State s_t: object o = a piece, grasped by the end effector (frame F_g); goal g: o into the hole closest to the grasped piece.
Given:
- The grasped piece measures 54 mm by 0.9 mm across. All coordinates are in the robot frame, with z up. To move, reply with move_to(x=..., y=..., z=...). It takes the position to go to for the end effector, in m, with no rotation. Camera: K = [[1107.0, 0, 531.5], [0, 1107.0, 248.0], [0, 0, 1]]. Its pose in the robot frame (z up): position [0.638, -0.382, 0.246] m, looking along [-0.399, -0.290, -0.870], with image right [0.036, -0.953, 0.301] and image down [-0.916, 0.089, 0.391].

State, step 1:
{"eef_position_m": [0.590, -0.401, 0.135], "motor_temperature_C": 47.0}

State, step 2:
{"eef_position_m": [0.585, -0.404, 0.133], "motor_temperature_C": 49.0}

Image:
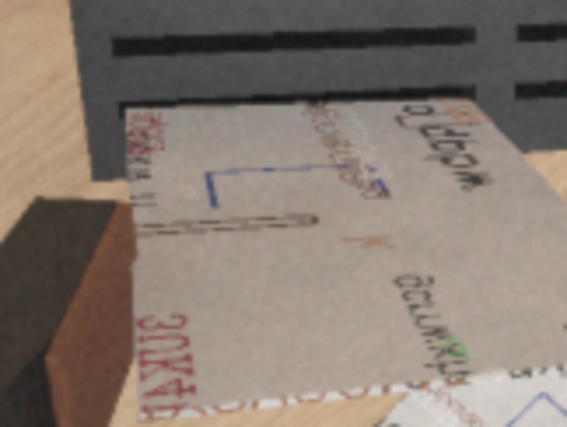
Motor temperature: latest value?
49.0 C

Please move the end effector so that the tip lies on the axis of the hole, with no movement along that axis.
move_to(x=0.585, y=-0.404, z=0.133)

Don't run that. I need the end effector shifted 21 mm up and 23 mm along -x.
move_to(x=0.562, y=-0.404, z=0.154)

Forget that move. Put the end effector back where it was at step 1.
move_to(x=0.590, y=-0.401, z=0.135)
